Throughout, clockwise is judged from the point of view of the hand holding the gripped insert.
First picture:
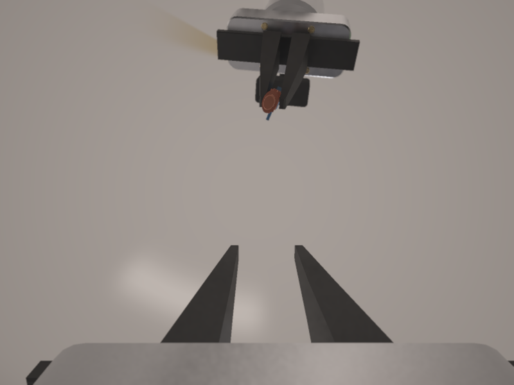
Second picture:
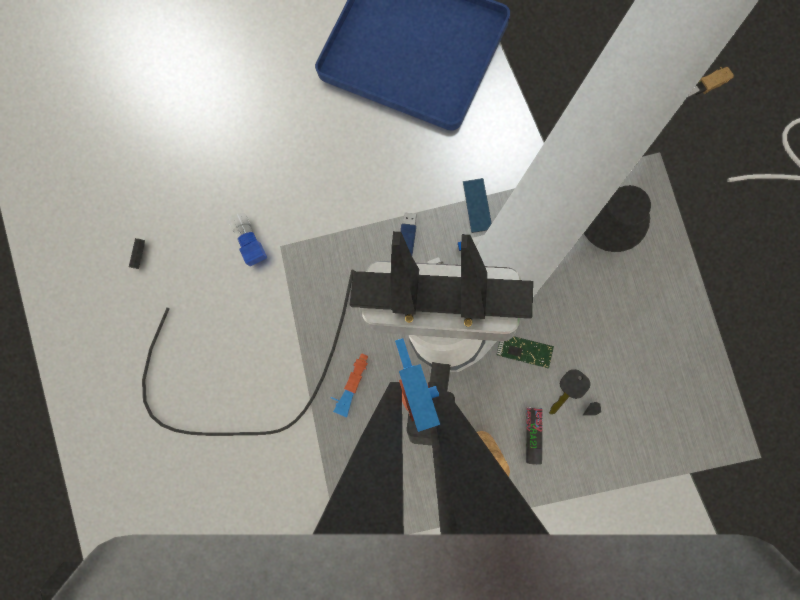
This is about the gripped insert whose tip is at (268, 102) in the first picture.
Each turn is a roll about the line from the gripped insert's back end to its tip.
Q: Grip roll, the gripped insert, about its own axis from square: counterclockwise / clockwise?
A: counterclockwise
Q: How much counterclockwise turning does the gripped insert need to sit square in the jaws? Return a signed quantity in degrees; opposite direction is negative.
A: -17.7
